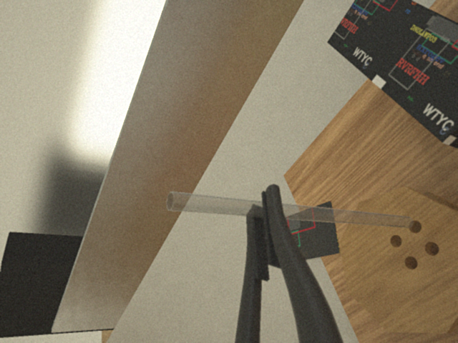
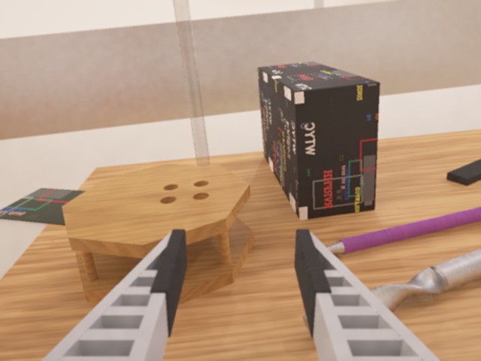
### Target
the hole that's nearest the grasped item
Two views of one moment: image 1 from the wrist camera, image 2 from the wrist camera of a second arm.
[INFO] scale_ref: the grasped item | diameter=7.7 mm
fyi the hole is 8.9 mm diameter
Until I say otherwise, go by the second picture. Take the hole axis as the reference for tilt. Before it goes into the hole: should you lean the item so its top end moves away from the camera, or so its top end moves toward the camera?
away

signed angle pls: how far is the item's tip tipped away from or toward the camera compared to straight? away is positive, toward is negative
+2.8°

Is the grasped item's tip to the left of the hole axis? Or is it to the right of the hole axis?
right

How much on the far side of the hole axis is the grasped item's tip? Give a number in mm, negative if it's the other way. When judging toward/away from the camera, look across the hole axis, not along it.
0.4
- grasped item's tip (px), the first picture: [407, 222]
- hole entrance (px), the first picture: [414, 226]
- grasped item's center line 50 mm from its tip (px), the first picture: [360, 217]
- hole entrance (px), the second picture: [201, 183]
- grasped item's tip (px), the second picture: [203, 164]
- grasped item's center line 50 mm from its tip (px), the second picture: [191, 75]
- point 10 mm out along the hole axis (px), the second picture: [199, 167]
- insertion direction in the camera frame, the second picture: [0.09, 0.93, 0.36]
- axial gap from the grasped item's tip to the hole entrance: 11.6 mm
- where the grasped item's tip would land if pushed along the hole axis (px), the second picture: [205, 182]
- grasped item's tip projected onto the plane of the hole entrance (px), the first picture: [417, 223]

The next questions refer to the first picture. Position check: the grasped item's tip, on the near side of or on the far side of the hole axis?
near side

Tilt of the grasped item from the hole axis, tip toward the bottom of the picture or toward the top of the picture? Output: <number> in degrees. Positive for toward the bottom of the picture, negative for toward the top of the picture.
-2.1

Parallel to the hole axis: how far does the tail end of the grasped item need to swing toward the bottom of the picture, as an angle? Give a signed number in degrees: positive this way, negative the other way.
-2.1
